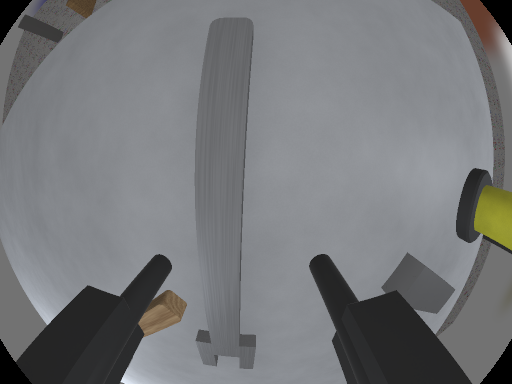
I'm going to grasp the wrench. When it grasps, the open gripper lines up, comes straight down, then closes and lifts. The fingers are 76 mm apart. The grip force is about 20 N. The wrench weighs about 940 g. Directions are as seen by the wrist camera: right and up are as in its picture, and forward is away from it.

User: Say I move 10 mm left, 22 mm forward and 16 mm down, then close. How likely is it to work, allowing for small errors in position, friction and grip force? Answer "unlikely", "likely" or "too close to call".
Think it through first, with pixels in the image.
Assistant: Open fingertips: [175, 271] and [283, 273]
Their height above the table: 4 mm
Way in: clear.
The fingers overlap it by 11 mm from their tips.
Width at the pads: 24 mm
Once gripped, the pads press on it about 5° from head-on.
Weight: about 940 g
Center of mass: [221, 278], 1 mm horizontally from the middle of where it's gripped
The pads can hold that.
Answer: likely
